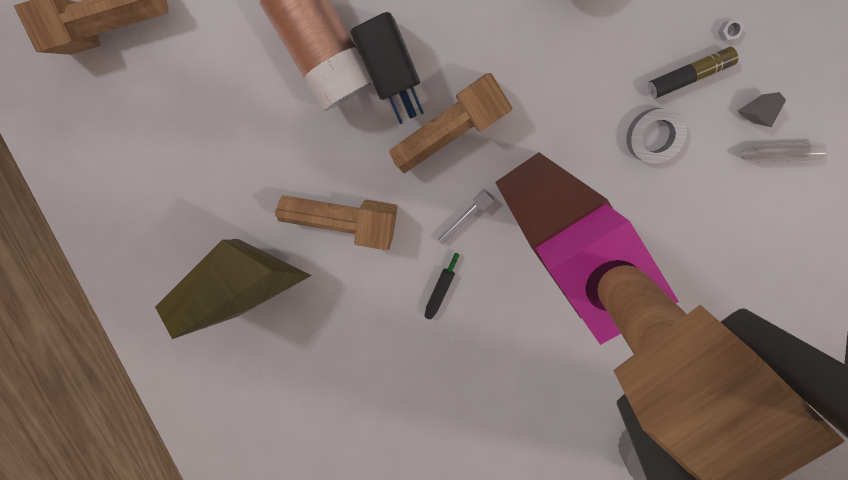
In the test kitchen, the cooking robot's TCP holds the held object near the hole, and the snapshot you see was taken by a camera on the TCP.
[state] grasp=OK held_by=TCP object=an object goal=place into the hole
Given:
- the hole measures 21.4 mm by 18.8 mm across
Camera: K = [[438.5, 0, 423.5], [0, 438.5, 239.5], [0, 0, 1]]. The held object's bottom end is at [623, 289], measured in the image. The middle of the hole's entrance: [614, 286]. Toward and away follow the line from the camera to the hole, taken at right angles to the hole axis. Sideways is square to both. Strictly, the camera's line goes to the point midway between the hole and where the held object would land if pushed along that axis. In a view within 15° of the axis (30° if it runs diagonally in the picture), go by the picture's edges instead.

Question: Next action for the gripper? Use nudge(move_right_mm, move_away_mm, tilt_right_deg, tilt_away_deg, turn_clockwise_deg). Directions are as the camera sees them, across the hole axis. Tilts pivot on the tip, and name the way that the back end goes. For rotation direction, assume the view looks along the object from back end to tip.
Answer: nudge(-1.7, -2.2, 1, 7, 12)
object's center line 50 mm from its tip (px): [691, 373]
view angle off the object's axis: 27 deg
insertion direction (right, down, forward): [0.04, -0.33, 0.94]
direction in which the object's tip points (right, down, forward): [0.14, -0.26, 0.95]
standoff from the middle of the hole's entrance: 0.0012 m
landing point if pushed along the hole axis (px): [622, 287]
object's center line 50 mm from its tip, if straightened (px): [712, 388]
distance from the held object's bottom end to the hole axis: 0.0028 m
